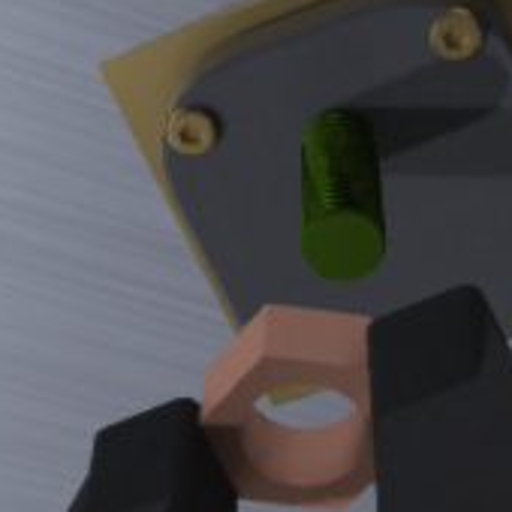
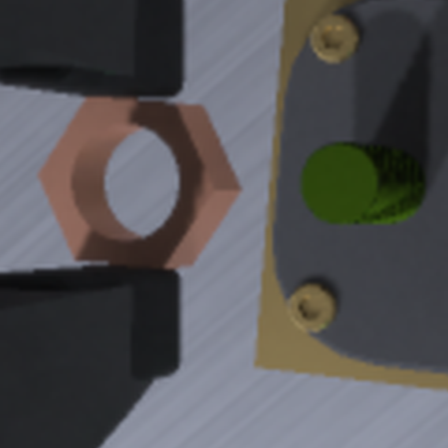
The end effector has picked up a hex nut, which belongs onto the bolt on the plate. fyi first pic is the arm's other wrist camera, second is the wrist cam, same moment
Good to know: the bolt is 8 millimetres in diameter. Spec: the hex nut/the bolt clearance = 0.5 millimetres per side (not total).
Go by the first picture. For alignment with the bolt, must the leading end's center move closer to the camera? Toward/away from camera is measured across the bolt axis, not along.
No

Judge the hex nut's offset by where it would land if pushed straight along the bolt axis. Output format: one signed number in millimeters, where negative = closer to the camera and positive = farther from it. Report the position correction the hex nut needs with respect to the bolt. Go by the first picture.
6.7
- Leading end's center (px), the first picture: [305, 379]
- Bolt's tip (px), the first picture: [344, 248]
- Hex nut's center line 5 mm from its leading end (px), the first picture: [304, 420]
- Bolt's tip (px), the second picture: [339, 183]
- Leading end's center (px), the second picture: [156, 182]
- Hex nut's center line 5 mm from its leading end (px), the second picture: [133, 182]
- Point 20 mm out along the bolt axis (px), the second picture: [278, 180]
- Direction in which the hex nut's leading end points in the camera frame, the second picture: [0.37, 0.00, 0.93]
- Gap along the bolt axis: 29.4 mm
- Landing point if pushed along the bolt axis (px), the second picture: [262, 186]
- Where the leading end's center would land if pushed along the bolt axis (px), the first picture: [304, 185]
